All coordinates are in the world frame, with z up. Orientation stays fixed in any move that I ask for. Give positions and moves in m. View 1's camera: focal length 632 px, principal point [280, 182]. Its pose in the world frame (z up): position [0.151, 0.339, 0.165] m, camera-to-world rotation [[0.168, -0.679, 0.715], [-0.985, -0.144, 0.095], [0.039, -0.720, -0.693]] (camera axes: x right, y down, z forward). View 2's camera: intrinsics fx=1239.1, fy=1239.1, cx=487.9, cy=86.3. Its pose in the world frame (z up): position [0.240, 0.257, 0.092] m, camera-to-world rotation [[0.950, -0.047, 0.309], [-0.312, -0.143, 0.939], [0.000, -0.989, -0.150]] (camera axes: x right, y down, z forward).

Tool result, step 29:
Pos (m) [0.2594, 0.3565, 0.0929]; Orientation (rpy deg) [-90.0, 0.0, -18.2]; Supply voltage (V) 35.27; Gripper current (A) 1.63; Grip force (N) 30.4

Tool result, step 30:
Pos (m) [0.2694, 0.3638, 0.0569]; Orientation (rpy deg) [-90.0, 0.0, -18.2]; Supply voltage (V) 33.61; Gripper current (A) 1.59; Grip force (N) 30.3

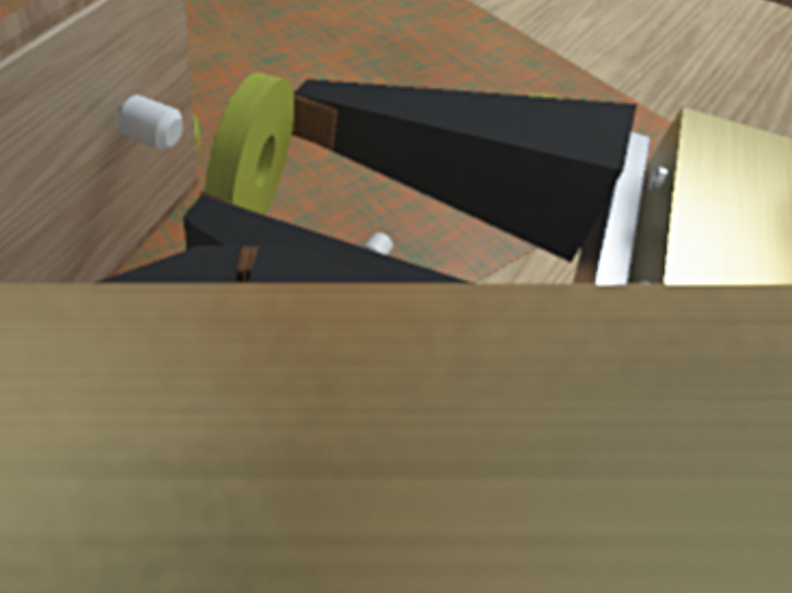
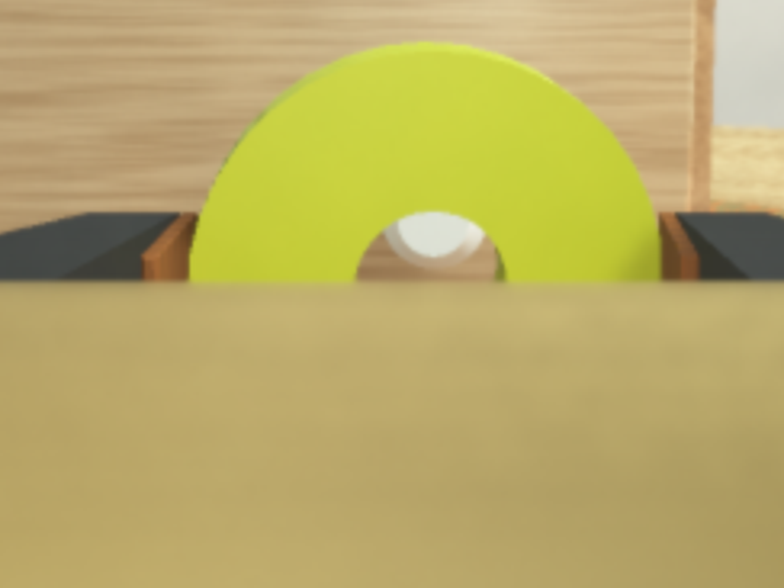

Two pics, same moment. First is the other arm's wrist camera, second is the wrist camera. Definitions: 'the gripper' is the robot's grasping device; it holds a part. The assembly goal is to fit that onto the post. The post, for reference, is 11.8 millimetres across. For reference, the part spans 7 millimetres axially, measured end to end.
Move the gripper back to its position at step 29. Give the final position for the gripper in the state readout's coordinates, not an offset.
[0.2594, 0.3565, 0.0929]
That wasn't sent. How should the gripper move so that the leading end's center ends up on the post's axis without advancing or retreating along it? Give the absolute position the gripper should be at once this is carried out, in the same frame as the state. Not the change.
[0.2693, 0.3638, 0.0556]
